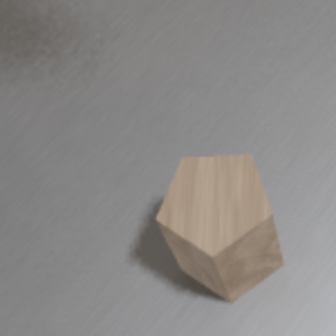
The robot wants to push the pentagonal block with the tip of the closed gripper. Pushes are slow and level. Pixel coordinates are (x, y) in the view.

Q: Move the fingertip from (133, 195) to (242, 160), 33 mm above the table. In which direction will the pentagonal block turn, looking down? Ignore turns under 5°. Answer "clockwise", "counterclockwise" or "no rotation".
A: clockwise

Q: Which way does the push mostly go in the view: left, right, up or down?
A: right
